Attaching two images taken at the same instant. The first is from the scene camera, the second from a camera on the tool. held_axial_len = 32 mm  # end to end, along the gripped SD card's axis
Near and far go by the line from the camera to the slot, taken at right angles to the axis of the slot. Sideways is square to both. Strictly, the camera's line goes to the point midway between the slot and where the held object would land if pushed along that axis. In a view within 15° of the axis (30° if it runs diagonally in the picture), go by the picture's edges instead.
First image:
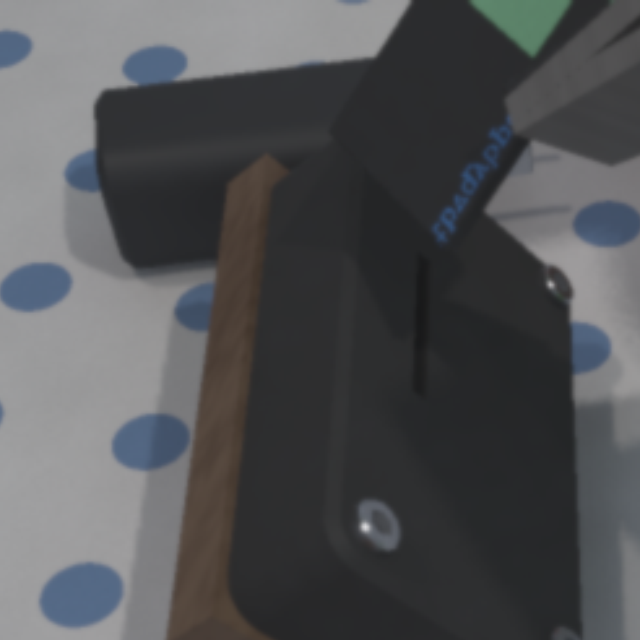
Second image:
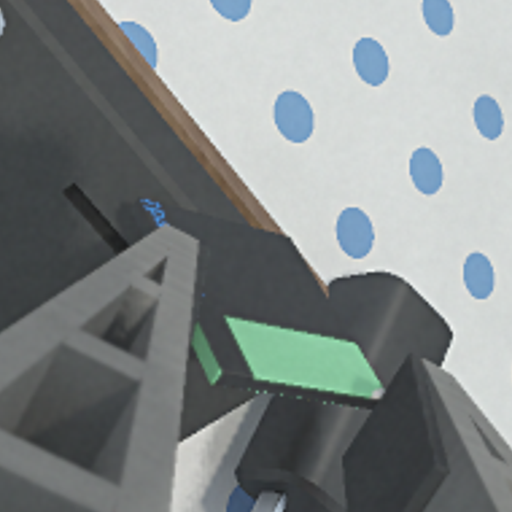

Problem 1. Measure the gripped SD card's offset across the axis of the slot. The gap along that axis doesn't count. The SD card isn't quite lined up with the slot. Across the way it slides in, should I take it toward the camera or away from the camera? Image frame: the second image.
away
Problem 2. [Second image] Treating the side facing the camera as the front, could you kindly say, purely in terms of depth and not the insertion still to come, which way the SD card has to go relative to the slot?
Toward the back
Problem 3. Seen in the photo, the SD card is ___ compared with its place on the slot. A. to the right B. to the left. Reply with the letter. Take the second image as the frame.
A
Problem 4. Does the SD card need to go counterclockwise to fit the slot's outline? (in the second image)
No
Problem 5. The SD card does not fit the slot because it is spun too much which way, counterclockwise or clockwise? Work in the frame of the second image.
counterclockwise
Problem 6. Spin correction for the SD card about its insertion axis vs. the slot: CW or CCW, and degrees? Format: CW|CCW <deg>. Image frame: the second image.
CW 25
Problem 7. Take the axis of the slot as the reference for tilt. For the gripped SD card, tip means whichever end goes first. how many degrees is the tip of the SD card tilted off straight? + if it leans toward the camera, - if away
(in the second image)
+9°
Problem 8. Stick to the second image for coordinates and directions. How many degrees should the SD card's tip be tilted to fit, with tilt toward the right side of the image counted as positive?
24°
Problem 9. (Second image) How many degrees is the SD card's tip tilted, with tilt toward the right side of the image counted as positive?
-24°
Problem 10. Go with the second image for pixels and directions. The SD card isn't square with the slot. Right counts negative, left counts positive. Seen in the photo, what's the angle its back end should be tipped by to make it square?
24°
